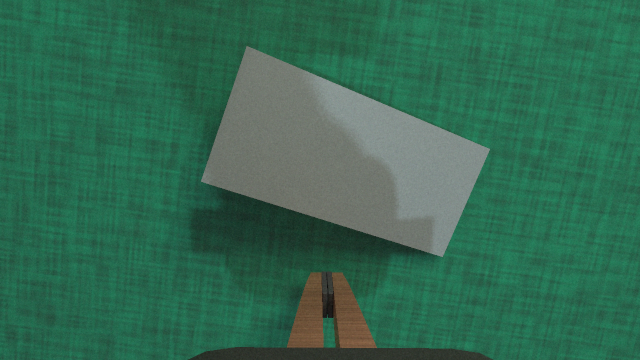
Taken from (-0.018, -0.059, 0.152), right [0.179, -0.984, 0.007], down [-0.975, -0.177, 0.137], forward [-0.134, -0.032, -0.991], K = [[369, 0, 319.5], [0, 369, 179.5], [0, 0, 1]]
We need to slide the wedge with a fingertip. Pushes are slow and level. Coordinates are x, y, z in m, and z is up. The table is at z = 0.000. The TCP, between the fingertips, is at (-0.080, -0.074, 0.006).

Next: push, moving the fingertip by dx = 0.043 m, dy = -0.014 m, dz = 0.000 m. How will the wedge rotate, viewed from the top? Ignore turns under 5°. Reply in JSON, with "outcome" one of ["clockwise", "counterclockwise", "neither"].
{"outcome": "counterclockwise"}

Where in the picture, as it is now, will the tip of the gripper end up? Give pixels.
(378, 188)
